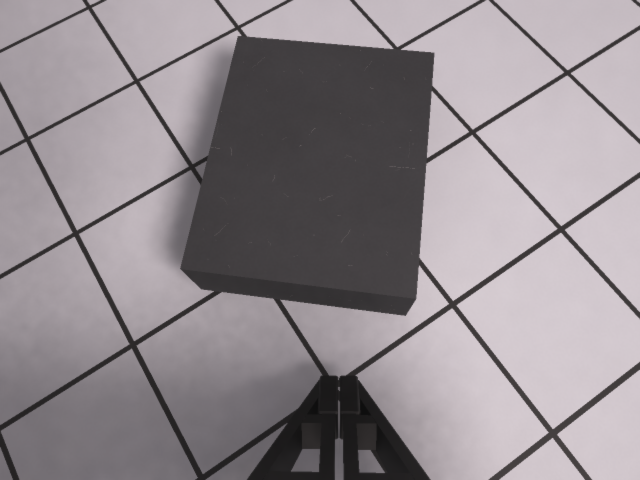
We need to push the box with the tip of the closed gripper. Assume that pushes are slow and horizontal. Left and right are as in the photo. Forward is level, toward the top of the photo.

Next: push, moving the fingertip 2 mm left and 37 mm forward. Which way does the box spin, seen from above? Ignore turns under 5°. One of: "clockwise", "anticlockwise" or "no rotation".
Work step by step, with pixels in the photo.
The push goes from (338, 387) to (329, 264).
In the photo, it goes mostly up.
The center of mass is at (318, 170).
The push's line passes through the center of mass.
Pushing up, through the center of mass, slides it with almost no turn.
Answer: no rotation
